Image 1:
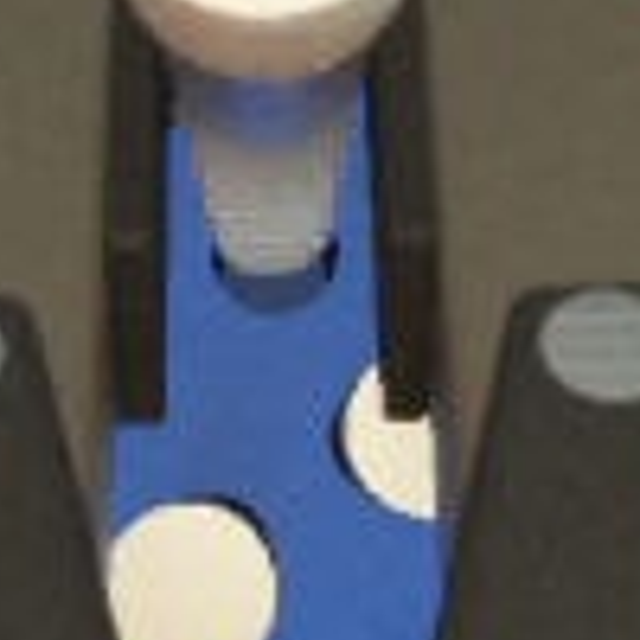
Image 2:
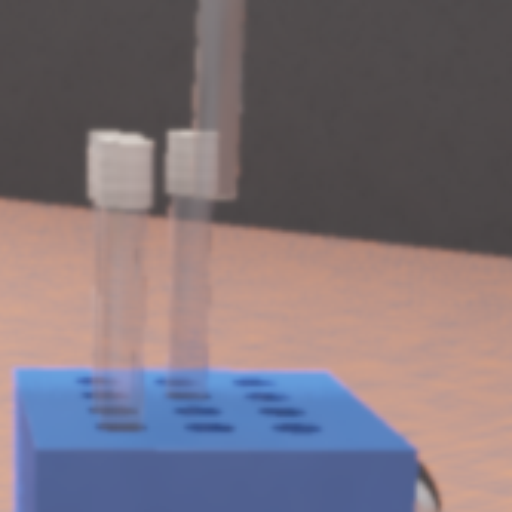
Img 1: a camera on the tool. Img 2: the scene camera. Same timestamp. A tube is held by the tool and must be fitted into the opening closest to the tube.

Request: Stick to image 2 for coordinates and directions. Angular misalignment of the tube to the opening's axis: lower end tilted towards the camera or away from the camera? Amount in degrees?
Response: Away, 1 degree
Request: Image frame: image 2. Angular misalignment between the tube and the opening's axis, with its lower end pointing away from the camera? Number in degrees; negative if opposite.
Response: 1
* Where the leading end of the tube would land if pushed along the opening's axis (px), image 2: (207,427)
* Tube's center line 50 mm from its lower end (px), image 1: (267,84)
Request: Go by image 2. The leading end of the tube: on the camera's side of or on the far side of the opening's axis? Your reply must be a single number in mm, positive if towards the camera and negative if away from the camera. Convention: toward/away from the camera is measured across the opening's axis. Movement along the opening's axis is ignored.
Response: -1
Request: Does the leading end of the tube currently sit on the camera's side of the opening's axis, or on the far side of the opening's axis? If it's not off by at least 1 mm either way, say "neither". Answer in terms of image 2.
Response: neither
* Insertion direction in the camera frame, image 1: [0.01, 0.21, 0.98]
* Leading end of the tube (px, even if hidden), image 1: (269,211)
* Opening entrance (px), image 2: (209,427)
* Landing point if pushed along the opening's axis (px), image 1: (270,260)
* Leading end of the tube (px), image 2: (213,197)
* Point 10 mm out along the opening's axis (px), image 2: (211,374)
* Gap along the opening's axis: 42 mm
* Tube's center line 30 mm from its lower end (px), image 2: (221,24)
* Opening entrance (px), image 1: (274,250)
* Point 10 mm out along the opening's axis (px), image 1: (274,240)
